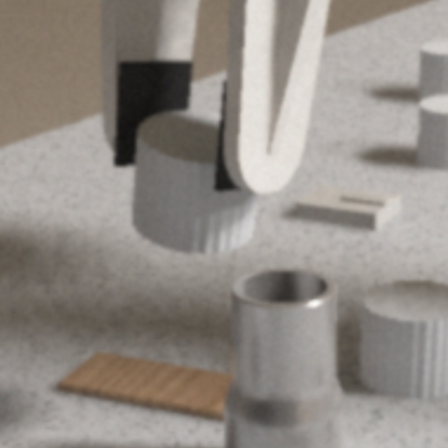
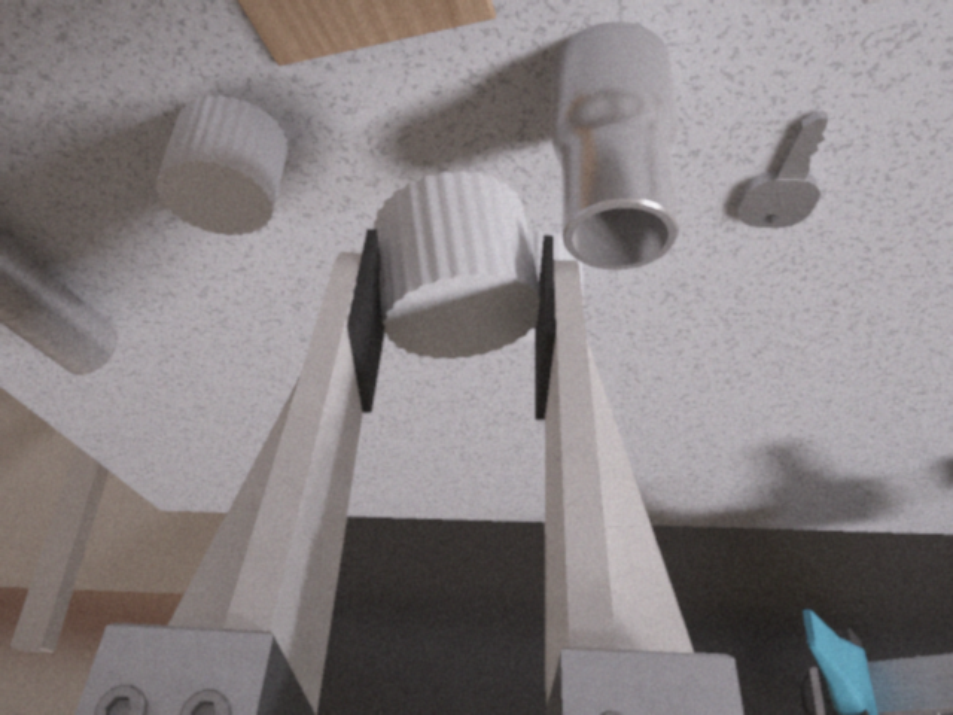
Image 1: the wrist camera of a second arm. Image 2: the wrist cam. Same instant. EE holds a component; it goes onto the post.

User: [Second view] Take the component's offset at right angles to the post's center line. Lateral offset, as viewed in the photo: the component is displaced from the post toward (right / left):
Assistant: Left
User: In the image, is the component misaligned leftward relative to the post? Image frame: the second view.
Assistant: Yes
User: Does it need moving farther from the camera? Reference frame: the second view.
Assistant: Yes.
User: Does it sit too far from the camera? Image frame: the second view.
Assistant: No.
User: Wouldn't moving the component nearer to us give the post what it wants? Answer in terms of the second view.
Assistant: No
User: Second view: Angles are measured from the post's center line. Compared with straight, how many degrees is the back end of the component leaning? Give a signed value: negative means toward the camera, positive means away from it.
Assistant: +2°
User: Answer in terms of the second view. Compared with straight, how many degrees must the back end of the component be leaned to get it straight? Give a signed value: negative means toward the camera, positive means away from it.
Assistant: -2°
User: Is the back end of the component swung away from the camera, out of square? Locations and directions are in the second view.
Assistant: Yes
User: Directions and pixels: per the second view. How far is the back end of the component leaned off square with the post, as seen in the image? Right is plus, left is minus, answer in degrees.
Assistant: 11°
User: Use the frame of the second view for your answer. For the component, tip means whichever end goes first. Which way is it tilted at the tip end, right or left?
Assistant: left
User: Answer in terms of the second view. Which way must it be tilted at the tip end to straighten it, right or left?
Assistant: right
